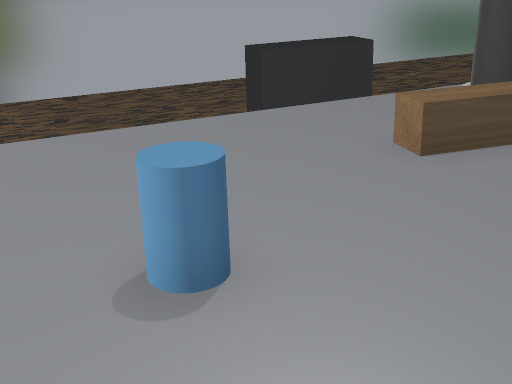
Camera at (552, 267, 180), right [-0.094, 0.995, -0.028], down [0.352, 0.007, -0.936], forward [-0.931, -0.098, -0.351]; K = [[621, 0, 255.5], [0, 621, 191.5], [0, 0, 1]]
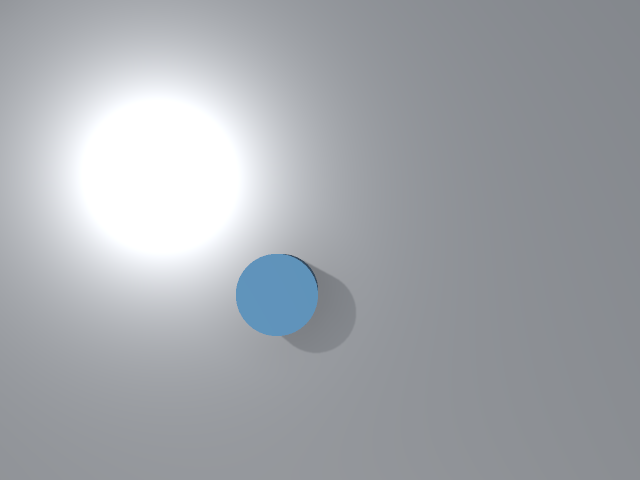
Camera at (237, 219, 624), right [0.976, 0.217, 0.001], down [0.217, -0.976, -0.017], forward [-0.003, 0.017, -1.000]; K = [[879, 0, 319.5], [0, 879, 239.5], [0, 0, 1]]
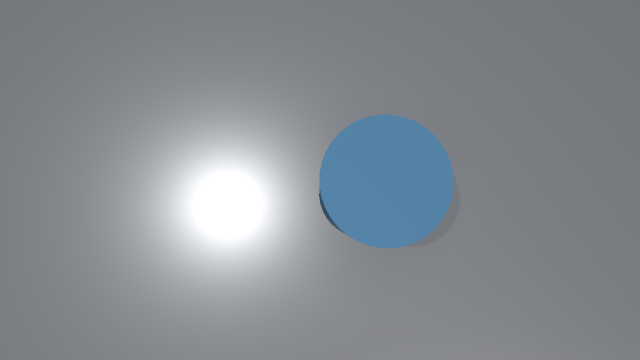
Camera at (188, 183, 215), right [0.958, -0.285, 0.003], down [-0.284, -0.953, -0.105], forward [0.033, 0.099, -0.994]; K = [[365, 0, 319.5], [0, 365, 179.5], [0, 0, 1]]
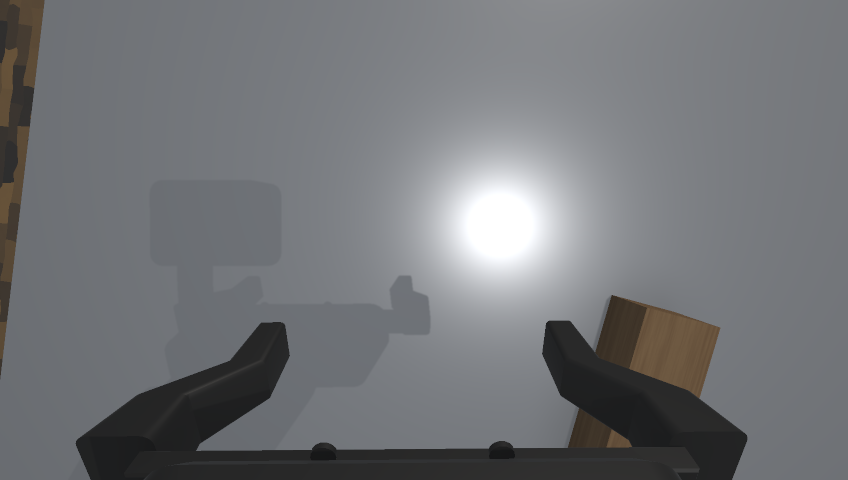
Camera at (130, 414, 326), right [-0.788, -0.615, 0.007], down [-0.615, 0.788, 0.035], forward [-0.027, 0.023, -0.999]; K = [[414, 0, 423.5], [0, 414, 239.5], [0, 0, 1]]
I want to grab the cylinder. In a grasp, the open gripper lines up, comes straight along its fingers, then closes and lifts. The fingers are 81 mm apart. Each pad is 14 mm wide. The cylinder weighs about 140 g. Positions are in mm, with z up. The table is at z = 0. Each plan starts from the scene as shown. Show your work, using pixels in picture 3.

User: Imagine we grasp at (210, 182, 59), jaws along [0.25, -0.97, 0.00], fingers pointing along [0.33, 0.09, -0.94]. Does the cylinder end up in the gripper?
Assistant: Open fingertips: (318, 125) and (418, 288)
Their height above the table: 59 mm
Way in: clear.
The fingers overlap it by 21 mm from their tips.
Width at the pads: 50 mm
Once gripped, the pads press on it about 10° from head-on.
Weight: about 140 g
Center of mass: (372, 188)
The pads can hold that.
Answer: Yes

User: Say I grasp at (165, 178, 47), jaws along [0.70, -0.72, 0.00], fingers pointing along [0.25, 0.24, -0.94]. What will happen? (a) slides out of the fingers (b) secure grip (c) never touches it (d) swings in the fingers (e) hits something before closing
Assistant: Open fingertips: (196, 198) and (350, 286)
Their height above the table: 47 mm
Way in: clear.
Between the pads: nothing. They close 14 mm to the side of it.
Answer: c

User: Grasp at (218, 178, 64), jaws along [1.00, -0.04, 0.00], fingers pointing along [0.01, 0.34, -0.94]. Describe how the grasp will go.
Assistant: Open fingertips: (297, 233) and (485, 184)
Their height above the table: 64 mm
Way in: clear.
The fingers overlap it by 16 mm from their tips.
Width at the pads: 49 mm
Once gripped, the pads press on it about 15° from head-on.
Weight: about 140 g
Center of mass: (372, 188)
The pads can hold that.
Answer: It's held firmly, and lifts cleanly.
